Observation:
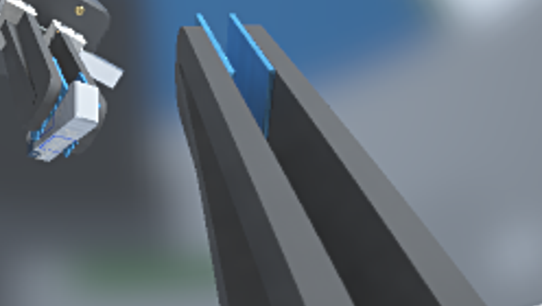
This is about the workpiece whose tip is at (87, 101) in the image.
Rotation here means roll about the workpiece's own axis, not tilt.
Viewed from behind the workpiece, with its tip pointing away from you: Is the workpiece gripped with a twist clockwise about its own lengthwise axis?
Yes
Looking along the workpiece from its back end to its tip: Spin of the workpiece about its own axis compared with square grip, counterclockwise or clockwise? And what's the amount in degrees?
12.7° clockwise
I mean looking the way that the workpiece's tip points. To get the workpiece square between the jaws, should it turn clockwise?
No
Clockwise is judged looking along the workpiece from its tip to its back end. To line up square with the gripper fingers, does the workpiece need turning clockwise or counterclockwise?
Clockwise
